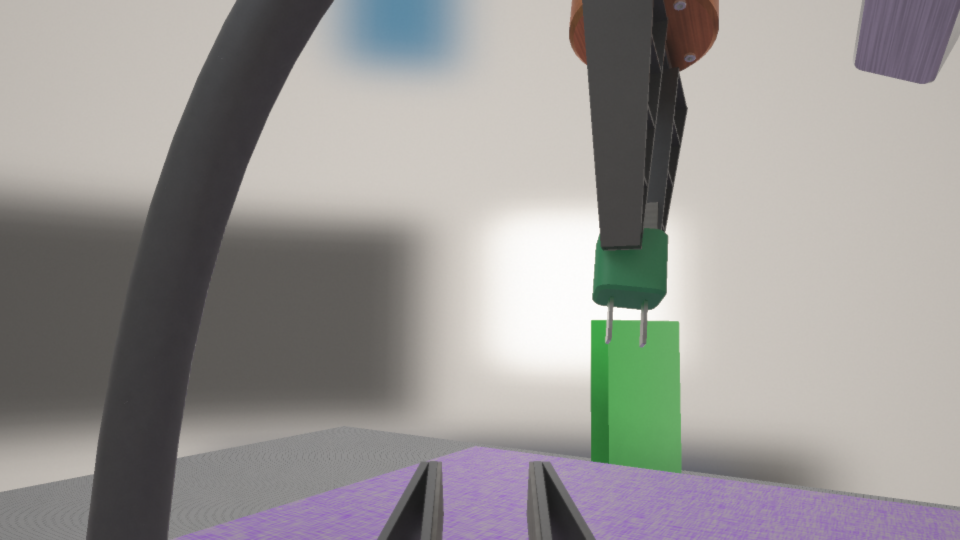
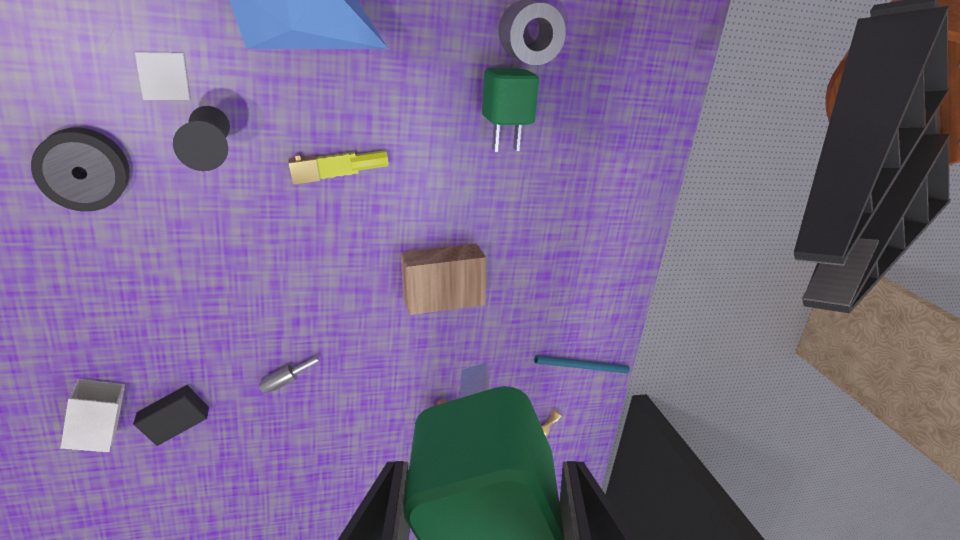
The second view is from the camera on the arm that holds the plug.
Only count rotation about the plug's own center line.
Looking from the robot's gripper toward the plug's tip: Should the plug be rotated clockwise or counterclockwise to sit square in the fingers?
Clockwise

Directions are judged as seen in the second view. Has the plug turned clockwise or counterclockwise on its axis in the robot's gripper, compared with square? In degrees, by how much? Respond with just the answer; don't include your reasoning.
Counterclockwise, 21°
